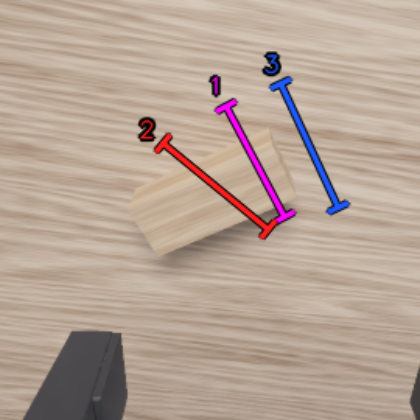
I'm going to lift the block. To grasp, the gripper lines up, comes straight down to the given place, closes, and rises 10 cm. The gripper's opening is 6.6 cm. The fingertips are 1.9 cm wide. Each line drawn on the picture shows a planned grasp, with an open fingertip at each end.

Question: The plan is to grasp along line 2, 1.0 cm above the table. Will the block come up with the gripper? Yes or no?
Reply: Yes
